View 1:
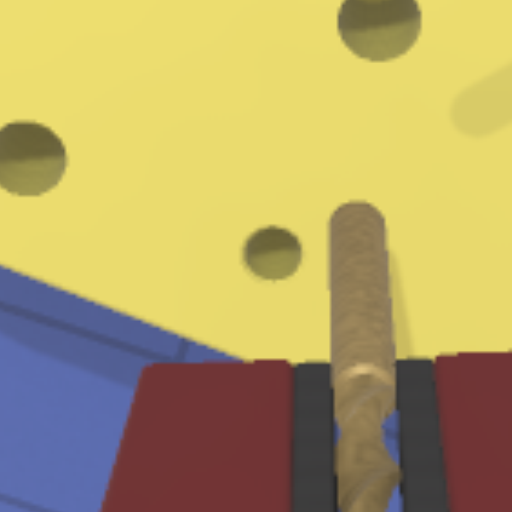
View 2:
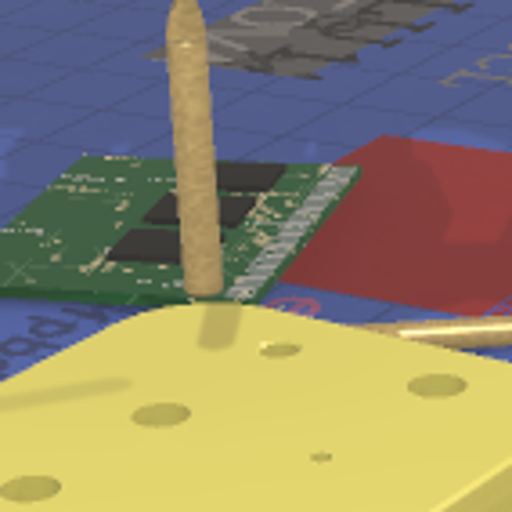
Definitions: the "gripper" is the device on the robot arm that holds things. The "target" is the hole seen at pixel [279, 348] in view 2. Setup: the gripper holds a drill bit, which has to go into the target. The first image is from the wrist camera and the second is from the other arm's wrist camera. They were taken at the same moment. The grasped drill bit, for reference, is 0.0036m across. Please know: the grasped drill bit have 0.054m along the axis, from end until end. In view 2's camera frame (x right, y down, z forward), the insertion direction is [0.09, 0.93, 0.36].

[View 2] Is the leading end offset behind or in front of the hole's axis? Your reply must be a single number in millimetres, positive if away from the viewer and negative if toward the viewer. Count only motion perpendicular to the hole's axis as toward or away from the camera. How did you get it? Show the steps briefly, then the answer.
View 2: leading end at (204, 291), hole at (279, 348)
View 1: leading end at (356, 225), hole at (273, 255)
Let g be the gap along the axis, d the offset away from view 2's camera, and s the offset to the right in view 2
s ≈ -6.7 mm
In view 2 it looks 5.7 mm out along the axis: 0.92 g + 0.38 d + 0.01 s = 5.7
In view 1 it looks -2.2 mm out along the axis: 0.39 g + 0.87 d + 0.29 s = -2.2
Solving: g = 7.8 mm, d = -3.8 mm
Answer: -3.8

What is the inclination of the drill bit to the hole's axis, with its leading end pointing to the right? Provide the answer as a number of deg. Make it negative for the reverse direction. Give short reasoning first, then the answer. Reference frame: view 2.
Leading end at (204, 291)
20 mm back along its center line: (189, 82)
If it were straight, that would be at (189, 82)
The difference has a component of 0.0 px to the right
At about 11.16 px/mm, that's 0.0 / 11.16 = 0.0 mm
Its tail end leans asin(0.0 / 20) = 0° that way
Answer: 0

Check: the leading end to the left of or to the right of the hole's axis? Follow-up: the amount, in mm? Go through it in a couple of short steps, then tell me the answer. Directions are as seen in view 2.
Leading end at (204, 291), hole at (279, 348)
Gap along the axis ≈ 7.7 mm
Pushed straight in, it lands at (209, 368)
Its miss has a component of 71.1 px to the left
Scale that way ≈ 10.67 px/mm
Offset = 71.1 / 10.67 = 6.7 mm
Answer: 6.7 mm left

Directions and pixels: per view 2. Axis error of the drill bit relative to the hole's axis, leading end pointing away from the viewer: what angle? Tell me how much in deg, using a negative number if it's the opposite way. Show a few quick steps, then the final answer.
Leading end at (204, 291)
20 mm back along its center line: (189, 82)
If it were straight, that would be at (189, 82)
The difference has a component of 0.0 px toward the viewer
At about 3.23 px/mm, that's 0.0 / 3.23 = 0.0 mm
Its tail end leans asin(0.0 / 20) = 0° that way
Answer: 0

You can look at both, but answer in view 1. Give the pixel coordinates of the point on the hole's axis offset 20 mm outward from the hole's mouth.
(268, 389)

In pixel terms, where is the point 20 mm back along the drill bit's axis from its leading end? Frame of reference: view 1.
(363, 364)

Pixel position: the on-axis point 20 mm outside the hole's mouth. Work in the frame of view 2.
(267, 146)

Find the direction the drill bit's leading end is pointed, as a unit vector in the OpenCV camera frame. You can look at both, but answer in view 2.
[0.09, 0.93, 0.36]

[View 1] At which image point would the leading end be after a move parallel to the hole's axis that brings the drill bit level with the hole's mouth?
(354, 181)

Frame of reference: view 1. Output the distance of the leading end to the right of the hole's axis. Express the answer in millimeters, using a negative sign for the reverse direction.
5.4

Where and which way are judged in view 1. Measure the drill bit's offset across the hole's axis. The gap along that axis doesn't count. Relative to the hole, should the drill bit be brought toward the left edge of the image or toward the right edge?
It should be brought toward the left edge.
